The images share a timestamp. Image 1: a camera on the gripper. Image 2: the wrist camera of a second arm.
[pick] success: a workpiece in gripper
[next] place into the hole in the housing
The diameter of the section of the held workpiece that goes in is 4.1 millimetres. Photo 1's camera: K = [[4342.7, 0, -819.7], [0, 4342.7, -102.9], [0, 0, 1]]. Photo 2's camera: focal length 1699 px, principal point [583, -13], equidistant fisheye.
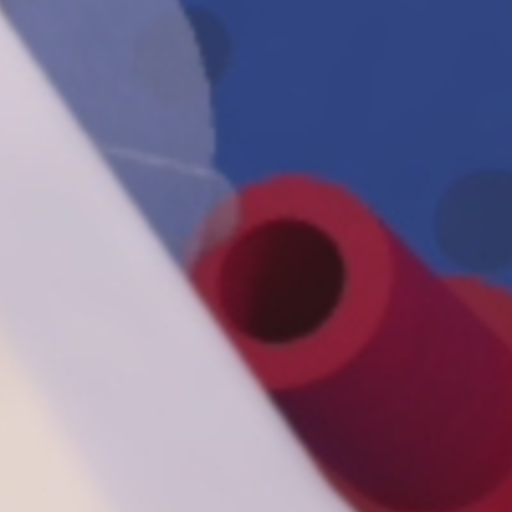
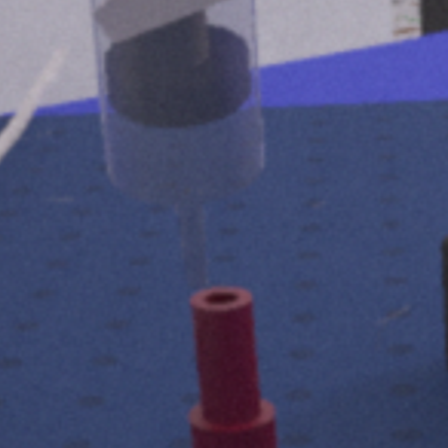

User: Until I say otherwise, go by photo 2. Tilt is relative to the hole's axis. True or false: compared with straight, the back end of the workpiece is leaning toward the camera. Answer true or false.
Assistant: true
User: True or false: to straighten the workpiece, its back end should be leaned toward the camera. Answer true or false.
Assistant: false
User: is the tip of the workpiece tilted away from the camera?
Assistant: yes
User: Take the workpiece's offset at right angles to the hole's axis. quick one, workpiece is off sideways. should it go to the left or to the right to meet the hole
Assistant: to the right
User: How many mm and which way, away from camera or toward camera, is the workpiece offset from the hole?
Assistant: 1.1 mm away from the camera.
